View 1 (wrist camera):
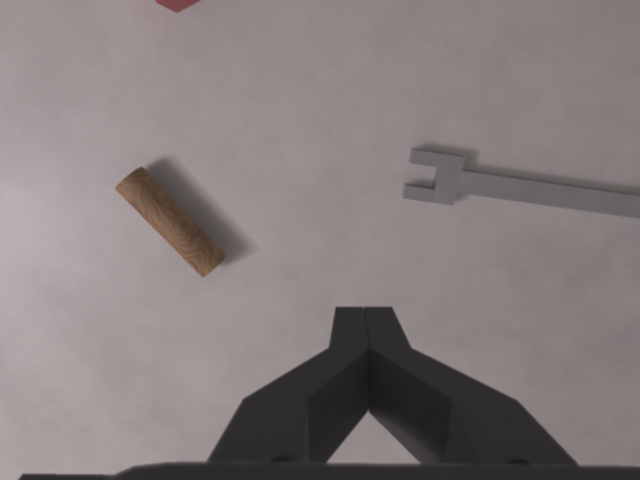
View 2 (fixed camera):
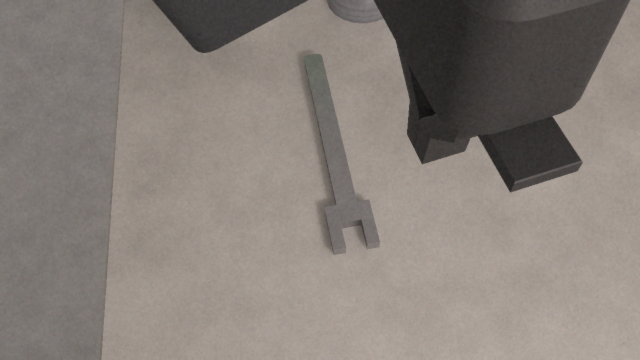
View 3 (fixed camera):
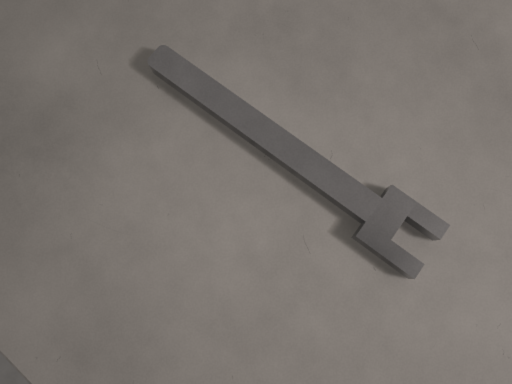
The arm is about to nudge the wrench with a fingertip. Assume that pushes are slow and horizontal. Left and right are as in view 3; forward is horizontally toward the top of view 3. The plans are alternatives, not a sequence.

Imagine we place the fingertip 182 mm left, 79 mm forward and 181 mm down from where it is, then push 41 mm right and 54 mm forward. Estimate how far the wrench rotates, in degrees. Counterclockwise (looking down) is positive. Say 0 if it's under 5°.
-30

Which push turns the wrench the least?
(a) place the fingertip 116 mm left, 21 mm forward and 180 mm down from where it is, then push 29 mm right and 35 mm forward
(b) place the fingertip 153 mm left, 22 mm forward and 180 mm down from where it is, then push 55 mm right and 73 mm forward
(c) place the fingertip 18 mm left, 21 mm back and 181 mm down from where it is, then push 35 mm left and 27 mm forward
(c)

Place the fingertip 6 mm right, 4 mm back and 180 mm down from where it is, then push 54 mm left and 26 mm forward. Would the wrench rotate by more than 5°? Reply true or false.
false

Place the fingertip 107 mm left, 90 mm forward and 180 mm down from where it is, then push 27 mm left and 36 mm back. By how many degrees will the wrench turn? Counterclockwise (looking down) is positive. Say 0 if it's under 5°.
22

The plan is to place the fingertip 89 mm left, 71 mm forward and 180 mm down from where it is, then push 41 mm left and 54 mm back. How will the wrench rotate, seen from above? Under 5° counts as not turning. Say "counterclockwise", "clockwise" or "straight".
clockwise

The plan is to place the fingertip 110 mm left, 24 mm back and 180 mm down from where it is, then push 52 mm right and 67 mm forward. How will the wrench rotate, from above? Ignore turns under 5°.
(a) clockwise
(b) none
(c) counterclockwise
c
